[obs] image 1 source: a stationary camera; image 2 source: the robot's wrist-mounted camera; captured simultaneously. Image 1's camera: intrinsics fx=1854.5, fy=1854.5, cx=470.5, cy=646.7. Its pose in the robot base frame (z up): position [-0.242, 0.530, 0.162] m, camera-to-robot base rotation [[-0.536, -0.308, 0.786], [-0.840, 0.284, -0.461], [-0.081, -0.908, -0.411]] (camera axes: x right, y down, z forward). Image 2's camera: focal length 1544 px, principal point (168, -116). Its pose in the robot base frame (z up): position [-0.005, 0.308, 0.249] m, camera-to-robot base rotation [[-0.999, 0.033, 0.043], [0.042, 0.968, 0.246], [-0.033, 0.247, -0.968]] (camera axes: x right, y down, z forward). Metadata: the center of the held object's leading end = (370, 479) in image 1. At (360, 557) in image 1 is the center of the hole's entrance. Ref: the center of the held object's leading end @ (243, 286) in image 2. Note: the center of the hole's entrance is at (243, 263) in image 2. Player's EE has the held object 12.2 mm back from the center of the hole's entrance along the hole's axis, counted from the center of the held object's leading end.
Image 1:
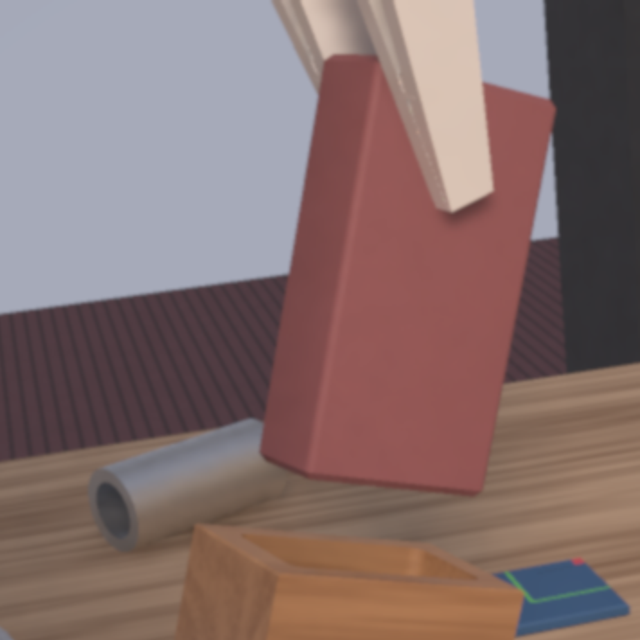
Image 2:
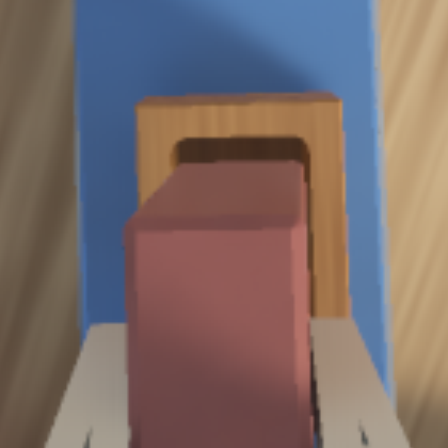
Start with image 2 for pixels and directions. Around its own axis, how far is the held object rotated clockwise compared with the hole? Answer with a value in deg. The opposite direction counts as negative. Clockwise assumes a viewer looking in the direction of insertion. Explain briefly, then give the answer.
Across its tip, its midline runs from (188, 286) to (299, 285)
Matched to the hole, that would run from (188, 286) to (299, 285)
So it's rolled about 0°
So: 0
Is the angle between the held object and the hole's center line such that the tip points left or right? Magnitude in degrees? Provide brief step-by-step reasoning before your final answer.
Tip at (243, 286)
50 mm back along its center line: (223, 372)
If it were straight, that would be at (245, 372)
The difference has a component of 21.6 px left
At about 10.54 px/mm, that's 21.6 / 10.54 = 2.0 mm
Its tail end leans asin(2.0 / 50) = 2° that way, so its tip points right
So: right, 2 degrees
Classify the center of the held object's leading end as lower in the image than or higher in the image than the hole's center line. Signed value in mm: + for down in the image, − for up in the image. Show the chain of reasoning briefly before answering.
Tip at (243, 286), hole at (243, 263)
Gap along the axis ≈ 12.2 mm
Pushed straight in, it lands at (243, 271)
Its miss has a component of 7.5 px down in the image
Scale that way ≈ 7.55 px/mm
Offset = 7.5 / 7.55 = 1.0 mm
So: 1.0
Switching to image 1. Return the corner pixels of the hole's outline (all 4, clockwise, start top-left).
(235, 532), (421, 548), (484, 580), (292, 566)
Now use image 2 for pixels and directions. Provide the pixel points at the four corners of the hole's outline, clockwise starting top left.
(169, 138), (309, 134), (318, 391), (176, 394)
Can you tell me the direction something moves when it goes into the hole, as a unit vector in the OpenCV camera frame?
[0.05, 0.09, 0.99]
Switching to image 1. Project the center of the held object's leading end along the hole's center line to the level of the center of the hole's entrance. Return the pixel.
(355, 556)
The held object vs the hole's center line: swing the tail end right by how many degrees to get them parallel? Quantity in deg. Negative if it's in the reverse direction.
1
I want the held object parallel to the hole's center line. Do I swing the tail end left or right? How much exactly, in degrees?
right, 1 degree
